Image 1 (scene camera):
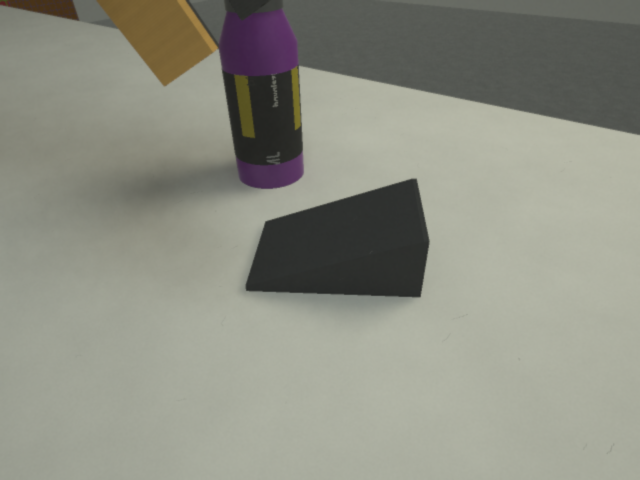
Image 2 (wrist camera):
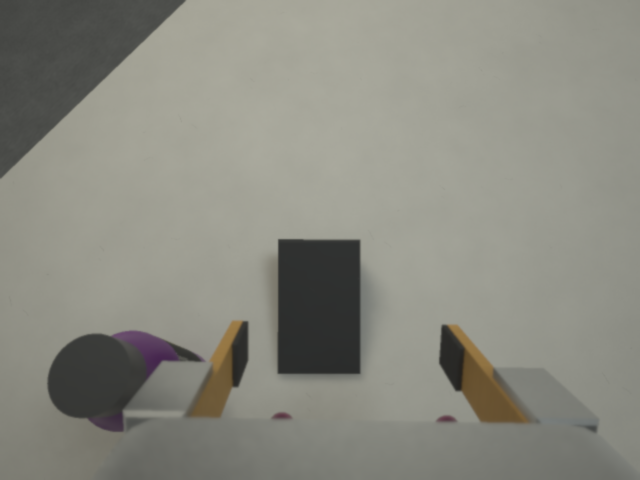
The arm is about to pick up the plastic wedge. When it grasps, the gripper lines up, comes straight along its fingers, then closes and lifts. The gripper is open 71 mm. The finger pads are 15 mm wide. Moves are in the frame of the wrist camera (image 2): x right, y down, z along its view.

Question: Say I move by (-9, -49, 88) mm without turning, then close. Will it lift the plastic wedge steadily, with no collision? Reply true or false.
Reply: false

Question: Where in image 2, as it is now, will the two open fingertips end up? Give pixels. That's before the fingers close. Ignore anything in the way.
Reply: (258, 219) and (382, 222)

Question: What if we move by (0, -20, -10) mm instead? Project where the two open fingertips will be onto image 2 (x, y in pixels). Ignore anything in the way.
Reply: (244, 290) and (447, 294)

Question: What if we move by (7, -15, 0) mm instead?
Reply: (267, 300) and (458, 304)

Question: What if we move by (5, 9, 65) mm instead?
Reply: (278, 328) and (414, 331)
